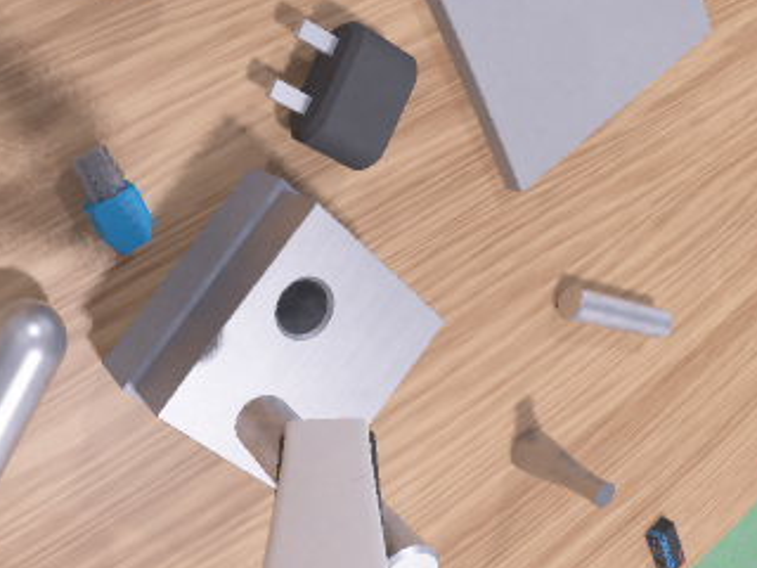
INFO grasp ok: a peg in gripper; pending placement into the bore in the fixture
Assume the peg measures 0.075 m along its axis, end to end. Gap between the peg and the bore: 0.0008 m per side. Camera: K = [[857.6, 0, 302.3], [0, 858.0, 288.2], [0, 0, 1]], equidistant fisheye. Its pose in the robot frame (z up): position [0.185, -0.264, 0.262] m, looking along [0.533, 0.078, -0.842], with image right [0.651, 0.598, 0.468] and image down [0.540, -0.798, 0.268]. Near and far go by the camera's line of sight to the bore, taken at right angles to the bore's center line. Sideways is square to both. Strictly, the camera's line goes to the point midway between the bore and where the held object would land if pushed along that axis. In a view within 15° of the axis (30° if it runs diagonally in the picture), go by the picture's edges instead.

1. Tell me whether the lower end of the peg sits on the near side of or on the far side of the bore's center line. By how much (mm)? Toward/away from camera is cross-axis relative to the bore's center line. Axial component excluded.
9.4 mm to the near side
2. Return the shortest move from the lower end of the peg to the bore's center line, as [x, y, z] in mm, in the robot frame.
[9.5, 32.7, 0.0]
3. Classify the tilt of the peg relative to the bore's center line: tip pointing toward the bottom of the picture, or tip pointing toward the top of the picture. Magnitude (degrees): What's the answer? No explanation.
3° up
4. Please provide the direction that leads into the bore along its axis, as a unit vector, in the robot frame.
[0.00, 0.00, -1.00]
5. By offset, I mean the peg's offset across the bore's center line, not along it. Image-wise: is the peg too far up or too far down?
Too far down
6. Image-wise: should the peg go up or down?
Up
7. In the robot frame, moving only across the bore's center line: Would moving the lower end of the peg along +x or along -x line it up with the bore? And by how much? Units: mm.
9.5 mm +x
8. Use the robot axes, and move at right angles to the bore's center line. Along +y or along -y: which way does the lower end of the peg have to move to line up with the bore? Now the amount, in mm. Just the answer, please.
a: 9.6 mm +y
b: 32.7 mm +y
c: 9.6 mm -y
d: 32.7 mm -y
b
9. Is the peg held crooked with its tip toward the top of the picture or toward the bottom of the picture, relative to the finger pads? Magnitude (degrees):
0°
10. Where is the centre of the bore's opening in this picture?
(305, 308)
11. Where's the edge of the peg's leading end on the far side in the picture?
(277, 431)
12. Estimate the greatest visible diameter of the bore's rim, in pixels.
58
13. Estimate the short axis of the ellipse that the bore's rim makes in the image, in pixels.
48
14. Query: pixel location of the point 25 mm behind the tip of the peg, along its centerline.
(301, 464)
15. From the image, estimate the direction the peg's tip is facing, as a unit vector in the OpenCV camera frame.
[-0.43, -0.31, 0.85]
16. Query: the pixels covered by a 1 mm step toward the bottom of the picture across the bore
3.3
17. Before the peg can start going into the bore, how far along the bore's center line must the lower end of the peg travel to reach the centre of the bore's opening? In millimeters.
29.6 mm
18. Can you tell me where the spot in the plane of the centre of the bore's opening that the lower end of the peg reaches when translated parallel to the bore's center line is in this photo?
(218, 380)
